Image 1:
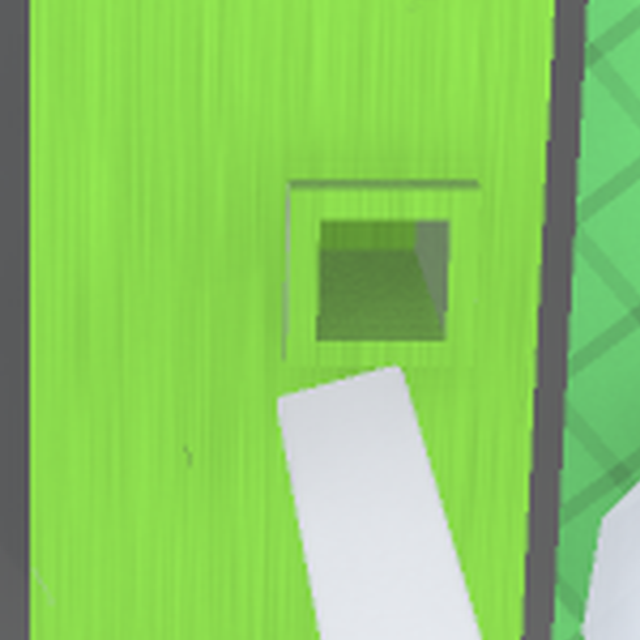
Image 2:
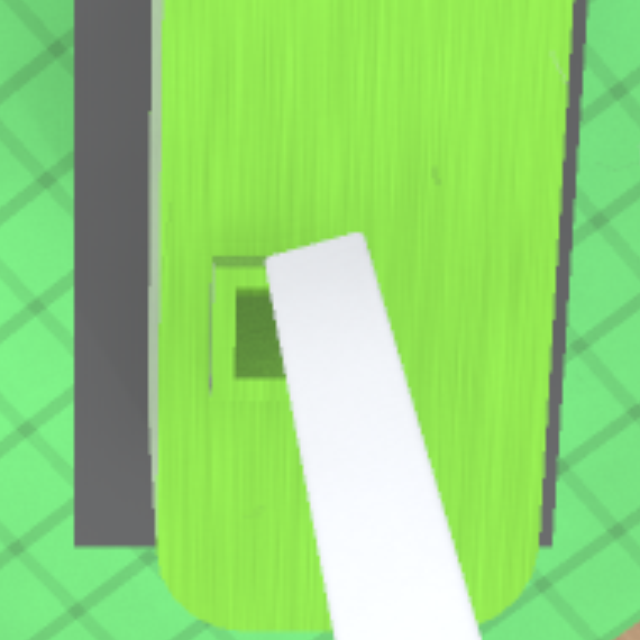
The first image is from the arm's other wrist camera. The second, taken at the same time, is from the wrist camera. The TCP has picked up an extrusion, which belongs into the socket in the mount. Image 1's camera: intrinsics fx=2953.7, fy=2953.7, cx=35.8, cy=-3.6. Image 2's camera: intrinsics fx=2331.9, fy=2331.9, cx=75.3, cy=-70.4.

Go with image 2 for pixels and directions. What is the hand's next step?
Twist the extrusion 17° clockwise, as seen from its back end. Shift the extrusion 4.9 mm left and 8.5 mm farther from the camera. Then push it straight in.
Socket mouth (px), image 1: [383, 280]
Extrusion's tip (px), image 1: [354, 438]
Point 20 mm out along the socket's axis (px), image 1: [414, 383]
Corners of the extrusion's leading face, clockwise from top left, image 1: [274, 398], [400, 363], [433, 478], [308, 512]
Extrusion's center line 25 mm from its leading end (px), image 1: [391, 593]
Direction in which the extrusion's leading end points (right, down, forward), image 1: [0.00, -0.28, 0.96]
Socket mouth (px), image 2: [285, 334]
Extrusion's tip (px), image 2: [326, 289]
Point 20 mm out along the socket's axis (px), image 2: [303, 429]
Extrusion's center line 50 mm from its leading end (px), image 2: [393, 569]
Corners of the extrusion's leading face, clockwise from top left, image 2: [263, 258], [362, 230], [388, 320], [290, 347]
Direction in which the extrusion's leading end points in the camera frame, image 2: [0.00, -0.28, 0.96]
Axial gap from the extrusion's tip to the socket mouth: 9.3 mm
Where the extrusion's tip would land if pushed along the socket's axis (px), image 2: [316, 250]
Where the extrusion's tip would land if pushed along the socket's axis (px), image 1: [342, 389]
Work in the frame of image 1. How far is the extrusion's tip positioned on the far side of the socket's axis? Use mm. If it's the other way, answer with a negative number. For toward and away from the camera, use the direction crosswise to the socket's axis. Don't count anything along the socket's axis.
8.2
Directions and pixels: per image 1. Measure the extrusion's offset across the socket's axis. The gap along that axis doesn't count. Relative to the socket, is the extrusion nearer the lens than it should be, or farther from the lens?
Farther
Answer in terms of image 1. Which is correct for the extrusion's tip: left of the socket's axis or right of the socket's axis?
Left
